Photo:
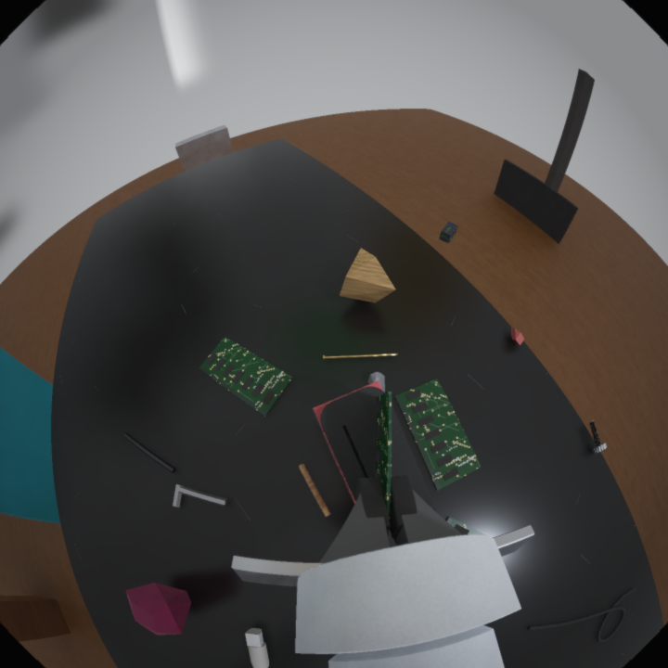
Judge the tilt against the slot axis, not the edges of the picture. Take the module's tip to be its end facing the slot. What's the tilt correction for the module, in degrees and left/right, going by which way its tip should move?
6.7° left
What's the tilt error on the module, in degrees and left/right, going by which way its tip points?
6.7° right
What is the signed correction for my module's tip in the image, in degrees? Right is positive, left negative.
-6.7°
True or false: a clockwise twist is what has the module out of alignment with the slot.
True
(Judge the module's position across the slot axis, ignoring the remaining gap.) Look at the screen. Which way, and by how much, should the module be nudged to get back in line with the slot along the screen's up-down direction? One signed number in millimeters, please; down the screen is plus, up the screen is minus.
+13 mm
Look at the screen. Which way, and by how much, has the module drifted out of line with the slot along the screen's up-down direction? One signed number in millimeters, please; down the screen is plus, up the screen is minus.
-13 mm
